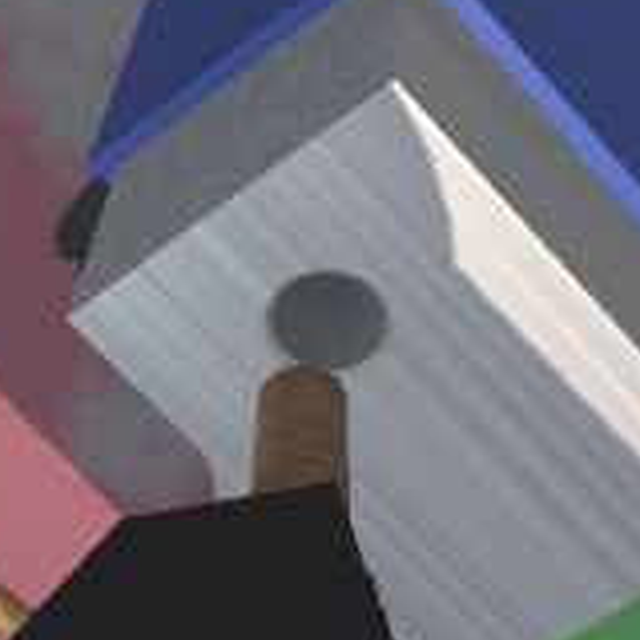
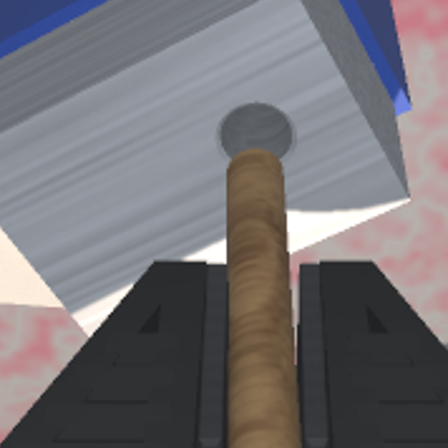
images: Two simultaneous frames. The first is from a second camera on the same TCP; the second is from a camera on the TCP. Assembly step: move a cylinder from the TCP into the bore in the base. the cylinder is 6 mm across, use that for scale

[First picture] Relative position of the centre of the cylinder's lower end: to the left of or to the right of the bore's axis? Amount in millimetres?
1.1 mm left
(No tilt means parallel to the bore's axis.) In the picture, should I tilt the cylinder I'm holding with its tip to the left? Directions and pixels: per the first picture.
No
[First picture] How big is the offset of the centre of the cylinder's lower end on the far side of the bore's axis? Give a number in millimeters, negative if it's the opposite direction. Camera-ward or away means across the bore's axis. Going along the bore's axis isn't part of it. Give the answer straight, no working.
0.4
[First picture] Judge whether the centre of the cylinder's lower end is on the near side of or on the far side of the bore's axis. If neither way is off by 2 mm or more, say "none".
none
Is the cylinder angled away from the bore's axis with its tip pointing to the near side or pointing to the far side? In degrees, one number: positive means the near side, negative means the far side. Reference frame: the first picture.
-2
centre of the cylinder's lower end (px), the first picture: [302, 404]
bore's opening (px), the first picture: [328, 326]
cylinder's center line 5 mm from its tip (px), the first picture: [301, 446]
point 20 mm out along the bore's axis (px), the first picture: [309, 501]
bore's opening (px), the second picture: [256, 138]
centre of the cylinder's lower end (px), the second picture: [255, 172]
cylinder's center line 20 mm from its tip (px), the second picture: [259, 295]
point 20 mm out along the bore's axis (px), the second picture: [255, 239]
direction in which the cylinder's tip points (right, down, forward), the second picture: [-0.03, -0.67, 0.75]
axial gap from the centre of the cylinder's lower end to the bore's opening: 9.2 mm
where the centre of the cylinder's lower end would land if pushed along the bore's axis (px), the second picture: [255, 129]
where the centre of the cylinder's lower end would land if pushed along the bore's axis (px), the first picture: [312, 329]
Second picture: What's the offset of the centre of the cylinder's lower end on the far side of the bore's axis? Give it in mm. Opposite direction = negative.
-1.2
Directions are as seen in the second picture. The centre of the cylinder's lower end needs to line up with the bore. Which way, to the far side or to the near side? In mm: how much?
1.2 mm to the far side
